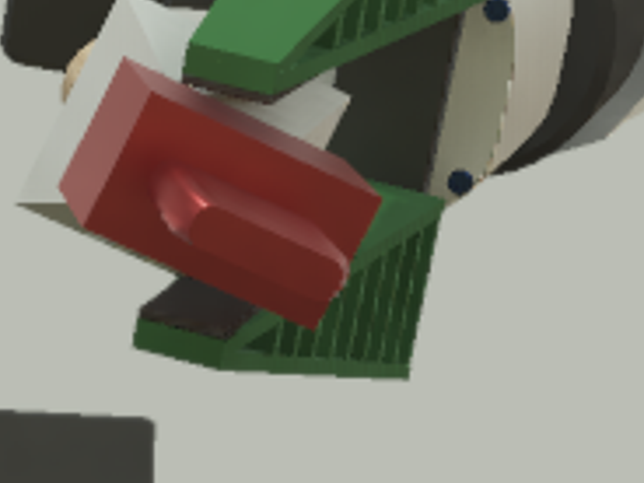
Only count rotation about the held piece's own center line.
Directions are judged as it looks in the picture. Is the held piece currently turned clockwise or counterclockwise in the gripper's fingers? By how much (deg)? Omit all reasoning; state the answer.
Clockwise, 17°
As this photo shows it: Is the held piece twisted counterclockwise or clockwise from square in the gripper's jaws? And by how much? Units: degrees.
Clockwise, 17°
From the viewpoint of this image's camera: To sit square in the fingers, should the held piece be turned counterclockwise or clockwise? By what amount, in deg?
Counterclockwise, 17°
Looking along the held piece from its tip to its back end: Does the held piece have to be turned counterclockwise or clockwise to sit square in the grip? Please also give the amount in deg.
Counterclockwise, 17°
